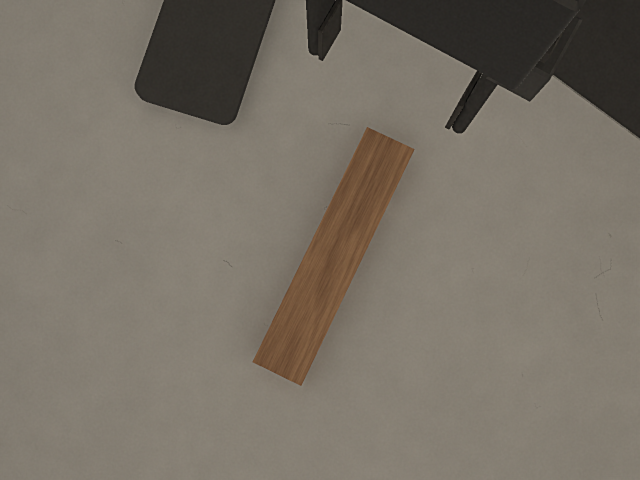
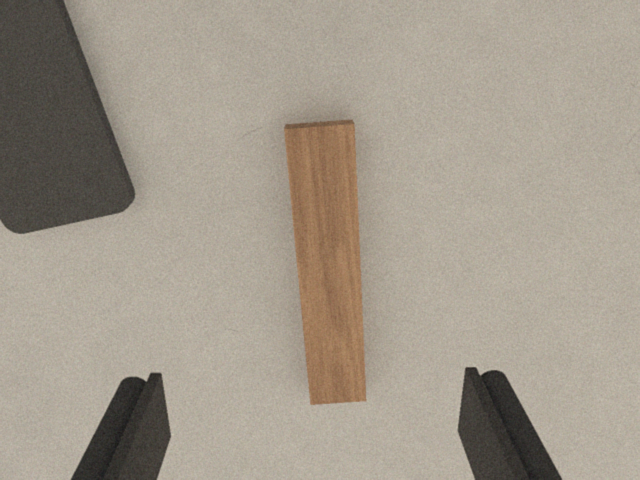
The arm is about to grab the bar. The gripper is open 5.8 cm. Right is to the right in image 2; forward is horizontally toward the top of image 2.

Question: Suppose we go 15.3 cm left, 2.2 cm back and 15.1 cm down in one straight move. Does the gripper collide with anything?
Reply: No.
